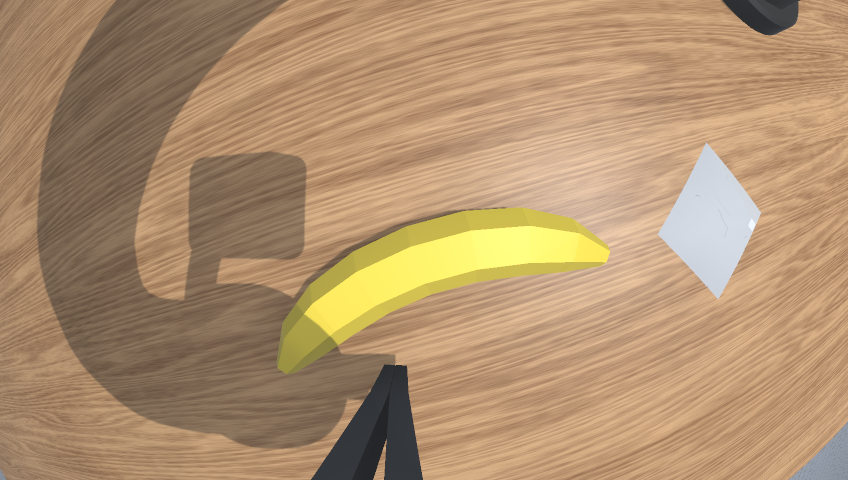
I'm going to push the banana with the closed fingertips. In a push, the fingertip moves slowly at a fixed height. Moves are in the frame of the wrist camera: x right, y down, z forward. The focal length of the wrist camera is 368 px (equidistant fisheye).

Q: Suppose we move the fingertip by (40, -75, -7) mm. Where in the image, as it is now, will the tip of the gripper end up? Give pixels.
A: (498, 198)

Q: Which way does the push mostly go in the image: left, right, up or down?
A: up

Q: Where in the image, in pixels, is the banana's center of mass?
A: (424, 275)

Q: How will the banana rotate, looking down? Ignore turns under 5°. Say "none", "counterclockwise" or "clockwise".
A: counterclockwise
